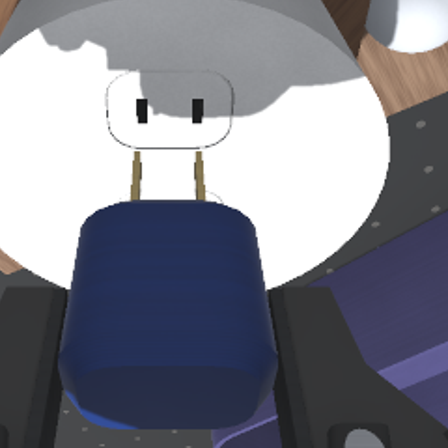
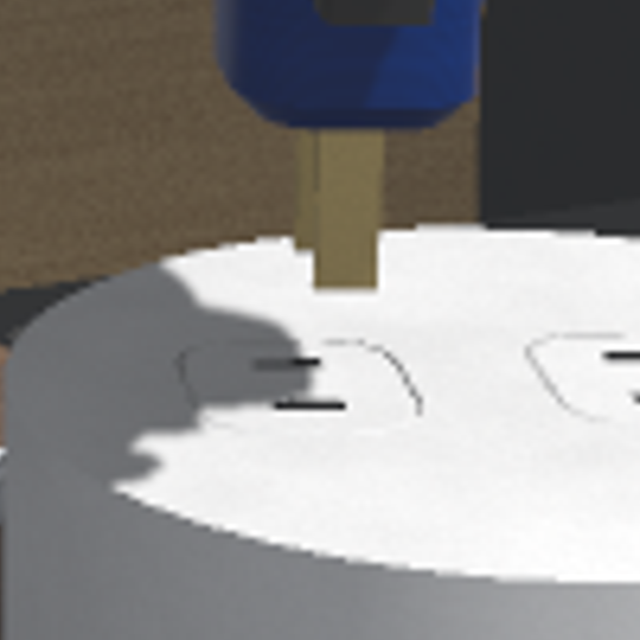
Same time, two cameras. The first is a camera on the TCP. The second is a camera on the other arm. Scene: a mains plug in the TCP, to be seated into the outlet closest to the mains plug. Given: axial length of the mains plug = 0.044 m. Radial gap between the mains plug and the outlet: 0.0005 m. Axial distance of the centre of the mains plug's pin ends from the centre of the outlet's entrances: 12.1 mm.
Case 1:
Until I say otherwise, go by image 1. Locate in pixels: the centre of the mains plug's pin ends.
(167, 160)
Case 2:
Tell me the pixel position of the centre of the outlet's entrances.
(169, 111)
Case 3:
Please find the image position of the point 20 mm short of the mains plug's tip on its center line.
(167, 244)
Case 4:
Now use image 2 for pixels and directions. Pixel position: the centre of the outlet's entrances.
(297, 384)
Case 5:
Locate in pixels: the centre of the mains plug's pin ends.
(333, 271)
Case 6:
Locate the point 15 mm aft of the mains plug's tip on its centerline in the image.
(339, 128)
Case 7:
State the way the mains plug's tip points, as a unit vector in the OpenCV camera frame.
[-0.03, 0.98, 0.17]
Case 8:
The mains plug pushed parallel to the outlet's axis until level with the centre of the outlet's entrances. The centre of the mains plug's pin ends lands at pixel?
(330, 385)
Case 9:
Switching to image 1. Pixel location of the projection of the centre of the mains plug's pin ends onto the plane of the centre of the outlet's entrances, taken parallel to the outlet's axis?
(167, 122)
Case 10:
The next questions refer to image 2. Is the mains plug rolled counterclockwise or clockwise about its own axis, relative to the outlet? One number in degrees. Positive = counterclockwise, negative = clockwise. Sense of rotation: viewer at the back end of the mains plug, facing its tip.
0
